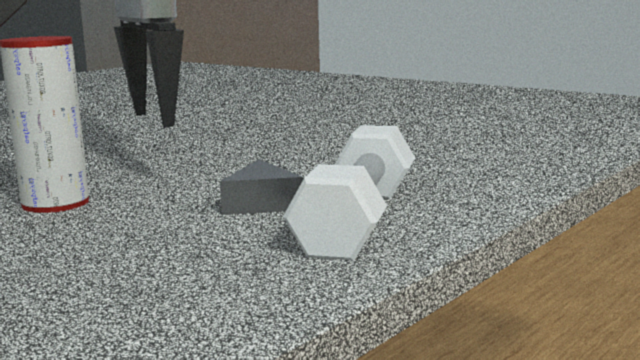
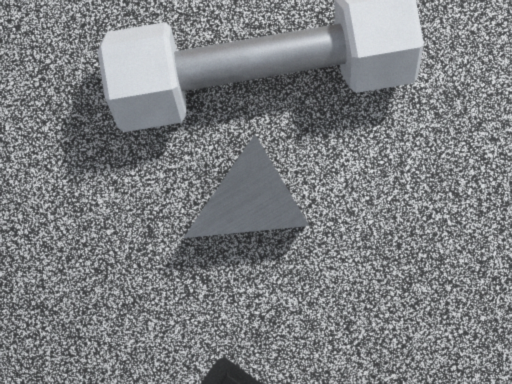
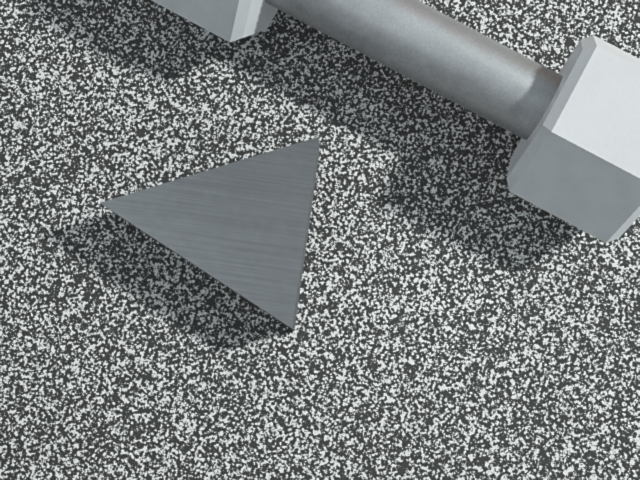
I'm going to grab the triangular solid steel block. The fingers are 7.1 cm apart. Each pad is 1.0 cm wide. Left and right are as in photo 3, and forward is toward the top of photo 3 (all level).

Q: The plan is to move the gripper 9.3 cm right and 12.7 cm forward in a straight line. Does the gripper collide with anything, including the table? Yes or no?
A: No
